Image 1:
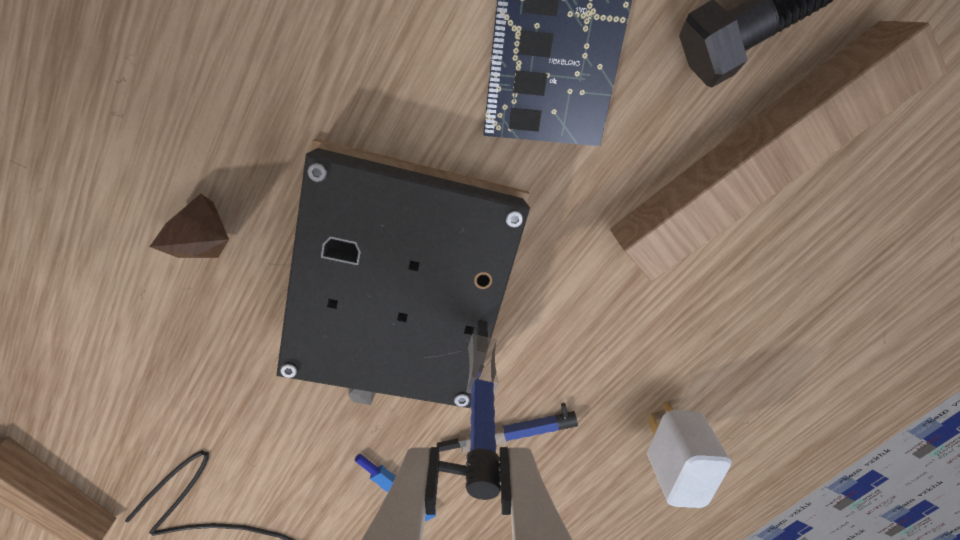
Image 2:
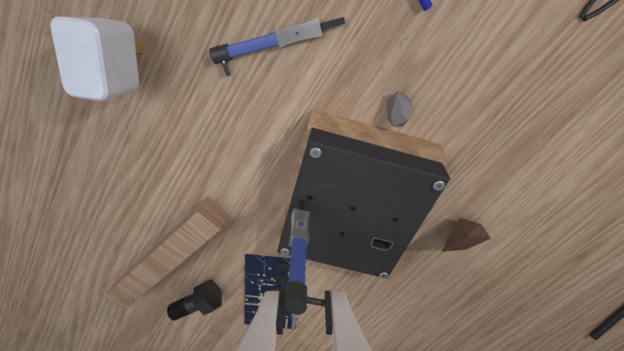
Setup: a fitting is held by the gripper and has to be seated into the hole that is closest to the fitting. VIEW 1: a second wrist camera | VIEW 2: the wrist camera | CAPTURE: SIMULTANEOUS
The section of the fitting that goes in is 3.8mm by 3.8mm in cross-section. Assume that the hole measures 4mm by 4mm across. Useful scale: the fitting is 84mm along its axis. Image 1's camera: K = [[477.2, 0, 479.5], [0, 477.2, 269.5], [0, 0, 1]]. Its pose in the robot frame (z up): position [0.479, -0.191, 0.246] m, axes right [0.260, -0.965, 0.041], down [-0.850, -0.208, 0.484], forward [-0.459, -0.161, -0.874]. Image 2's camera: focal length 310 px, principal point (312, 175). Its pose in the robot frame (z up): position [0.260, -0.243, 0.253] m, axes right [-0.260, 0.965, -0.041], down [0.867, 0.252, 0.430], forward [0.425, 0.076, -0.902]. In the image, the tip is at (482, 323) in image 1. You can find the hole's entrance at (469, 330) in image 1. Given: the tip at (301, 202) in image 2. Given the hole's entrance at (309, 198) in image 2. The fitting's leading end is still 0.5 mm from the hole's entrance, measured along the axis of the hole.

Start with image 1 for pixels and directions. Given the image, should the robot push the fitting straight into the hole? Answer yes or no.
No. Swing the fitting's tail end 5 degrees right and 6 degrees to the near side, pivoting on its tip. Shift the fitting 5.9 mm left and 2.5 mm to the far side. Then slide it straight in.

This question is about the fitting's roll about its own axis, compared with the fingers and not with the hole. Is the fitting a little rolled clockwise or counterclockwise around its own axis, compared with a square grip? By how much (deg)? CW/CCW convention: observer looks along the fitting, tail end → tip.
Hard to tell from this view: somewhere between 31 degrees clockwise and 1 degree clockwise. A closer look or another angle would help.
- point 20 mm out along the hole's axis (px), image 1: (472, 354)
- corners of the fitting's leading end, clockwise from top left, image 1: (478, 319), (487, 321), (485, 328), (476, 326)
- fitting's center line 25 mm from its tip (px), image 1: (482, 359)
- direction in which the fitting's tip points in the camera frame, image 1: [0.00, -0.46, 0.89]
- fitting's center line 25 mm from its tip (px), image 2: (299, 225)
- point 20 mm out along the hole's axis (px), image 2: (306, 218)
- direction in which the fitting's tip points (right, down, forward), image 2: [0.00, -0.46, 0.89]
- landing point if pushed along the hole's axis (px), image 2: (301, 201)
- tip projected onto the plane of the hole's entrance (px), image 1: (481, 323)
